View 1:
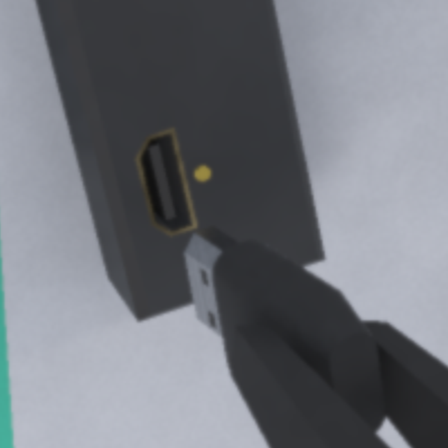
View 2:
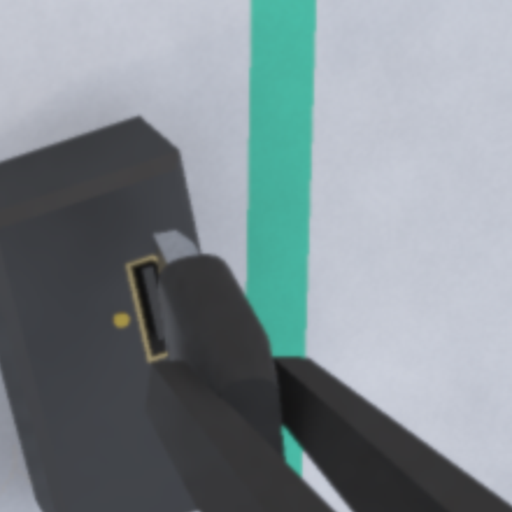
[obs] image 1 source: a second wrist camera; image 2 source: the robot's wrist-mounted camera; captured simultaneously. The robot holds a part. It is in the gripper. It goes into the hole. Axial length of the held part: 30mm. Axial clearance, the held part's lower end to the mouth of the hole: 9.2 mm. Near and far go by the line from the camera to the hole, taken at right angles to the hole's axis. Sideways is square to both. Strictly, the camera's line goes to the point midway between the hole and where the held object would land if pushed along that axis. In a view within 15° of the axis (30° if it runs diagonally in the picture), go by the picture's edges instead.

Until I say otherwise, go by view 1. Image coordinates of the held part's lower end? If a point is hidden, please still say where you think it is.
[204, 278]
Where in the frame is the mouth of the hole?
[164, 185]
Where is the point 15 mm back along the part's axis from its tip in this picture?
[276, 329]
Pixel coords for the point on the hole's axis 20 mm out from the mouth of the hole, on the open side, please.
[227, 256]
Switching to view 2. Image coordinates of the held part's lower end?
[178, 278]
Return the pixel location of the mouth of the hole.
[158, 306]
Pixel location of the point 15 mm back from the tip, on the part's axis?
[213, 349]
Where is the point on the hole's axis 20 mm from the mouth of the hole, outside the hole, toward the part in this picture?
[230, 388]
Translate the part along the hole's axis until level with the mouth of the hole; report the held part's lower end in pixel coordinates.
[146, 245]
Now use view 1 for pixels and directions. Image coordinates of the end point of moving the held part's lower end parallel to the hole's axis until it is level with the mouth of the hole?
[177, 245]
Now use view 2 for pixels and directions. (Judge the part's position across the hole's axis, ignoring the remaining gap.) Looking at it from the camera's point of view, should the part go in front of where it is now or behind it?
behind
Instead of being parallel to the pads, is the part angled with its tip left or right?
right
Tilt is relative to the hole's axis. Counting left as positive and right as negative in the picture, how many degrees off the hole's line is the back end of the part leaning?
10°
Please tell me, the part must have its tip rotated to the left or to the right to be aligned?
To the left.
